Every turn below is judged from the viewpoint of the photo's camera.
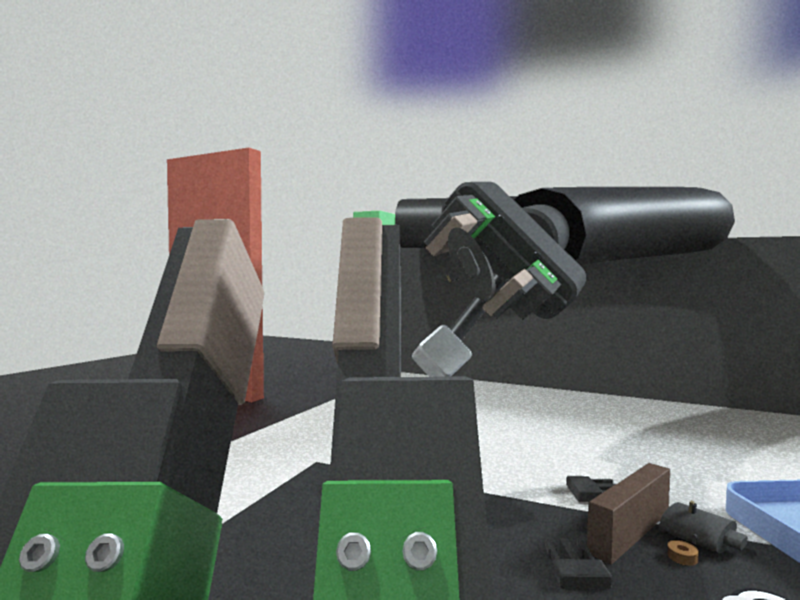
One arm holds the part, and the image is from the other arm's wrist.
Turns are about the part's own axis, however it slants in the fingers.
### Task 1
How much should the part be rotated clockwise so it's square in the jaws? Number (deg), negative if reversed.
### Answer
-19
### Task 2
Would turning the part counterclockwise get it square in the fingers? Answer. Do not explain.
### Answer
Yes
